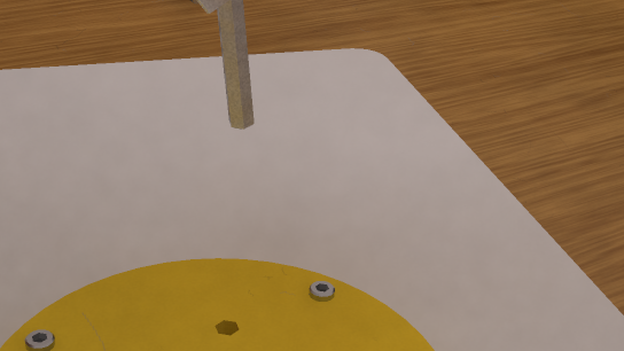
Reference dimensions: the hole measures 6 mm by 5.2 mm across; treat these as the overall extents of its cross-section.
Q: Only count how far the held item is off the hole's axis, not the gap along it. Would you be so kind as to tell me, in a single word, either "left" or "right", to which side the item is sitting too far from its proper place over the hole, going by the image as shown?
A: right
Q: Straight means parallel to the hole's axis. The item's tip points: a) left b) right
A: b
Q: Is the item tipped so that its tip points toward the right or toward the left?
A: Its tip points toward the right.
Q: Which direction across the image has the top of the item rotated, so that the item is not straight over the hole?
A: Left
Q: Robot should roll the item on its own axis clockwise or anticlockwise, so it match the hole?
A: anticlockwise
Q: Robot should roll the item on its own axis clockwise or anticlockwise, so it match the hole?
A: anticlockwise
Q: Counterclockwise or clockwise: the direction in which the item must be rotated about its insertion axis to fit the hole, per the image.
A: counterclockwise
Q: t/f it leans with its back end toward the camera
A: true
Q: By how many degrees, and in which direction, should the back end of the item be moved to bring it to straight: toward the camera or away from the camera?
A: 6°, away from the camera
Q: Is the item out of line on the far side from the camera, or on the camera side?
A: On the far side from the camera, 2.5 mm.
